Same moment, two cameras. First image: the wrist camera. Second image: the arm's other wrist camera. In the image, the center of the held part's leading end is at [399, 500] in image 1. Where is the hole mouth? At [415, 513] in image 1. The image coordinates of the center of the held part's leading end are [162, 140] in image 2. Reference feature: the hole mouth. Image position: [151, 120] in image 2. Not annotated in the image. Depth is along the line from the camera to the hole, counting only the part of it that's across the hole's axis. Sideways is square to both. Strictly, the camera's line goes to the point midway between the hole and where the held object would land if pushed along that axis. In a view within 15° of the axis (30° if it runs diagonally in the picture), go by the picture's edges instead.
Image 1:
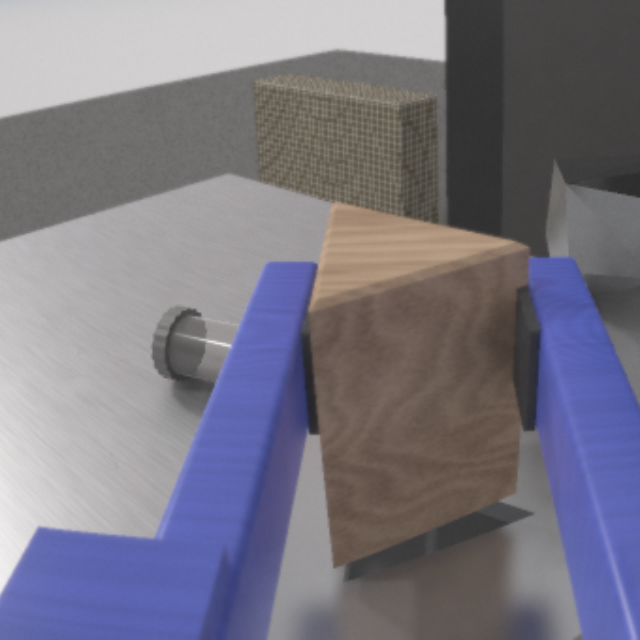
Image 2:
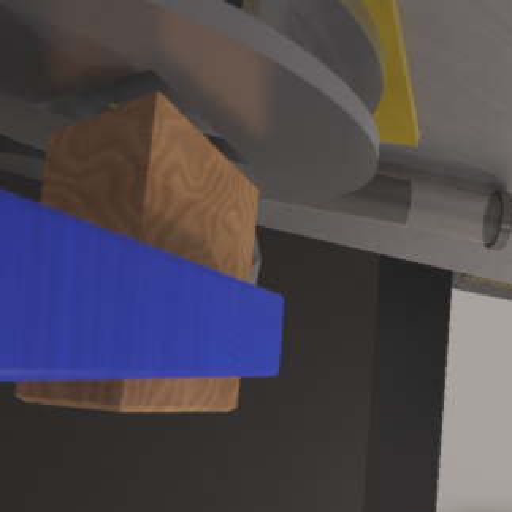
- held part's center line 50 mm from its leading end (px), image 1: [392, 294]
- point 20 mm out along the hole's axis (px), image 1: [413, 438]
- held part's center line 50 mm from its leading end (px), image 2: [136, 362]
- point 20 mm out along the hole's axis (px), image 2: [145, 209]
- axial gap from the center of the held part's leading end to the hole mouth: 4.5 mm
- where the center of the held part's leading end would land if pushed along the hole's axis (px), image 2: [164, 119]
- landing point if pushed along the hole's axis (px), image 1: [400, 516]

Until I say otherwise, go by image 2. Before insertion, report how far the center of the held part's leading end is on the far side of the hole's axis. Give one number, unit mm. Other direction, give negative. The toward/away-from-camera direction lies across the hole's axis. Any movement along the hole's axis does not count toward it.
-2.4

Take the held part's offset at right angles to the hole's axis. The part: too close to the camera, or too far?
Too close

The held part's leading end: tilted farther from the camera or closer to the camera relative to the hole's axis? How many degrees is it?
farther, 4 degrees

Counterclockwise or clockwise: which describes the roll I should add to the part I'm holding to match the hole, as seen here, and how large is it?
Clockwise, 3°.

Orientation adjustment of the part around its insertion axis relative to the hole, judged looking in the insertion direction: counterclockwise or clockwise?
clockwise
